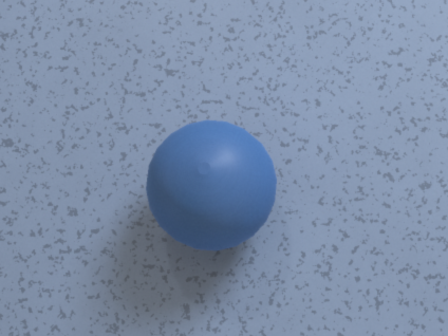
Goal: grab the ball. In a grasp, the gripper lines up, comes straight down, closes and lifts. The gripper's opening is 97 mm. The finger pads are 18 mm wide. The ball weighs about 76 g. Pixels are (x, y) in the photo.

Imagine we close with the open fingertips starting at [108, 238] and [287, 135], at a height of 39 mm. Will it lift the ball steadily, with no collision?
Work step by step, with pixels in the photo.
Way in: clear.
The fingers overlap it by 24 mm from their tips.
Width at the pads: 59 mm
Once gripped, the pads press on it about 10° from head-on.
Weight: about 76 g
Center of mass: [211, 185], 1 mm horizontally from the middle of where it's gripped
The pads can hold that.
Answer: Yes
